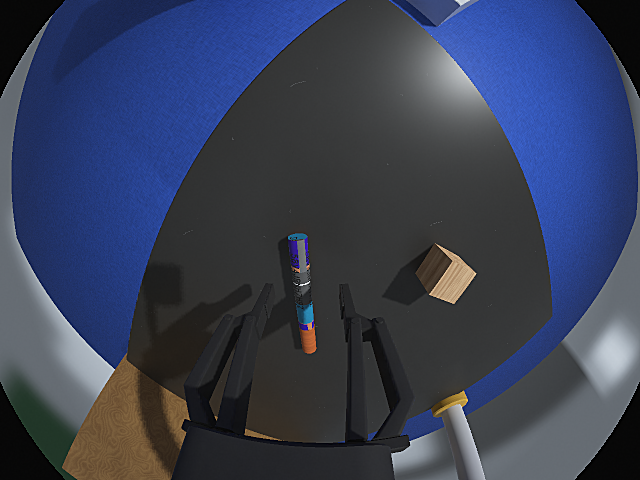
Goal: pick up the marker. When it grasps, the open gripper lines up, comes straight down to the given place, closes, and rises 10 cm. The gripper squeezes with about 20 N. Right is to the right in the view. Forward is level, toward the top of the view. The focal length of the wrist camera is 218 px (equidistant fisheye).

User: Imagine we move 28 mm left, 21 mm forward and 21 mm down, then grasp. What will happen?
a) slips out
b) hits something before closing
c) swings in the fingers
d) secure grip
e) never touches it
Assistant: b

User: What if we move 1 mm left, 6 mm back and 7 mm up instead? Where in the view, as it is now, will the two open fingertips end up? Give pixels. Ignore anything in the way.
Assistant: (272, 301) and (338, 302)

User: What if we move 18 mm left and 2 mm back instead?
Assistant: (254, 291) and (316, 292)

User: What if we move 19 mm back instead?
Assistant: (277, 308) and (338, 308)
